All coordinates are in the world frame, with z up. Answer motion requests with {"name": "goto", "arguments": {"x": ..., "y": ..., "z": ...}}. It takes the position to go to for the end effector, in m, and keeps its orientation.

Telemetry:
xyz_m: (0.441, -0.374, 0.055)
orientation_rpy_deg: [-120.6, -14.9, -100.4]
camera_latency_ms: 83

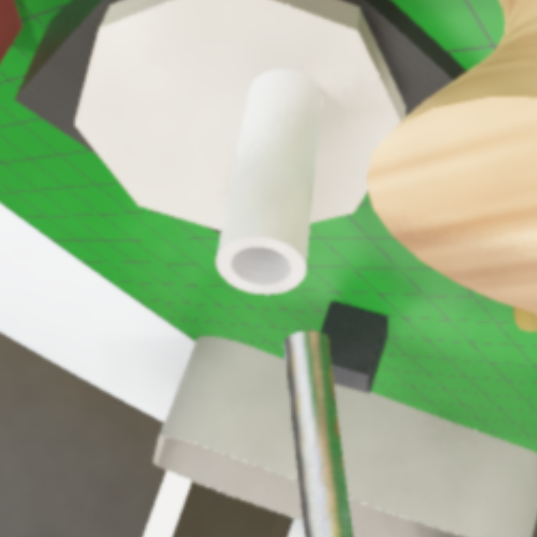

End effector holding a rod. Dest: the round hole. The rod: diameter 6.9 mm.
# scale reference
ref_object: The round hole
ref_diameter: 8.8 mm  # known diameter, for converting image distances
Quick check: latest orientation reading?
[-120.6, -14.9, -100.4]
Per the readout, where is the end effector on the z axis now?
0.055
